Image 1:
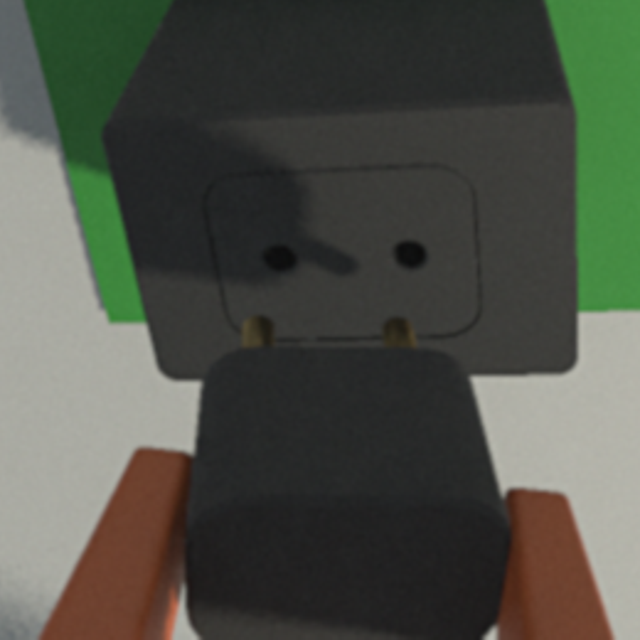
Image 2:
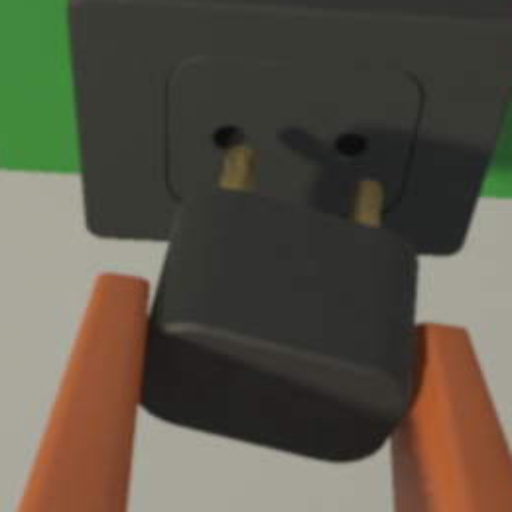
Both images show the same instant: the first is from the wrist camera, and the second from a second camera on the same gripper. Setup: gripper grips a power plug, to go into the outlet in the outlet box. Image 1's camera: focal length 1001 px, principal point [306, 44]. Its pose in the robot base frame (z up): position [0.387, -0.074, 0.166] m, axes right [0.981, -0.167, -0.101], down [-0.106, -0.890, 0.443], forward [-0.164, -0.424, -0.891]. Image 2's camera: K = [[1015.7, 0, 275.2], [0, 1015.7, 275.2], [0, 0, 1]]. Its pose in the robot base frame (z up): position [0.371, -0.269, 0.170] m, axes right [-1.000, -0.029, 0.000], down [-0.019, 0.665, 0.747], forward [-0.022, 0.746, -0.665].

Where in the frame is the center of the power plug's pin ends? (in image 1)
[327, 326]

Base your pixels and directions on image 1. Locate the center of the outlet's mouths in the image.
[343, 258]

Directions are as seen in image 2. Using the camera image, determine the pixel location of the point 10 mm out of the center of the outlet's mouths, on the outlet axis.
[291, 187]

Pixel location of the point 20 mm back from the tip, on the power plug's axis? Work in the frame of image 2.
[288, 275]

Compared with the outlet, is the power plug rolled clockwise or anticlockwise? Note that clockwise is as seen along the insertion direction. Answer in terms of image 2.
clockwise

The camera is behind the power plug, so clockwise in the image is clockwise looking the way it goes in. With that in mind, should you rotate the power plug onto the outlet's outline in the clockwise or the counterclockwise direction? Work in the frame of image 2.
Rotate it in the counterclockwise direction.

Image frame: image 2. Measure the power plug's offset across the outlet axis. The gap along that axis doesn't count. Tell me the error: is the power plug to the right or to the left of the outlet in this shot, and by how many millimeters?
To the right, 2.3 millimeters

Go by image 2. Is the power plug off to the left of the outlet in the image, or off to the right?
It's off to the right.

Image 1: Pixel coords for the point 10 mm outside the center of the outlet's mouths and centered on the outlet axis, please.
[338, 304]

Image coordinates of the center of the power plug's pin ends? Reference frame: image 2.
[306, 171]

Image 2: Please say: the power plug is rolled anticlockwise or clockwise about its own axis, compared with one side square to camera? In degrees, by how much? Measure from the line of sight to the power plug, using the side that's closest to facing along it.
clockwise, 8°

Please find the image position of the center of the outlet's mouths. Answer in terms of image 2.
[290, 143]

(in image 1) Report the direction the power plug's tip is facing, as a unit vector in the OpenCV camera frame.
[-0.03, -0.39, 0.92]

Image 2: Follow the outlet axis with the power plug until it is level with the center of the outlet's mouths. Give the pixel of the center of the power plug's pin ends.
[304, 126]

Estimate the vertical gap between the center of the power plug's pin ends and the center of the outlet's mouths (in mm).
10.2 mm

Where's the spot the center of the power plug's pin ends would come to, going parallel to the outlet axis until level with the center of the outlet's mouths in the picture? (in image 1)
[333, 278]

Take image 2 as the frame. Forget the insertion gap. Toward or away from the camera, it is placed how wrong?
Too much toward the camera

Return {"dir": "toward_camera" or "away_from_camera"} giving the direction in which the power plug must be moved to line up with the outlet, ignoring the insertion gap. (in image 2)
{"dir": "away_from_camera"}

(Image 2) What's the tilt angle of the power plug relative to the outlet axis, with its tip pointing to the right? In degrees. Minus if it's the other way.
8

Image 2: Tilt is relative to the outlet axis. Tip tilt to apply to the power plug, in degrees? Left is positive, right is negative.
+8°

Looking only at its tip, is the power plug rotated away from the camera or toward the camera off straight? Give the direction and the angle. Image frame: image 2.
Toward the camera, 2°

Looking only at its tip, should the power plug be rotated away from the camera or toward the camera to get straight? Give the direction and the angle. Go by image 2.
Away from the camera, 2°

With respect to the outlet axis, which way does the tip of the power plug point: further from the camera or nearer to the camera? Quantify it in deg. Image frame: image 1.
further, 4°

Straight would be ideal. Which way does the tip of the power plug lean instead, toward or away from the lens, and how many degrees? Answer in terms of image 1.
Away from the lens, 4°
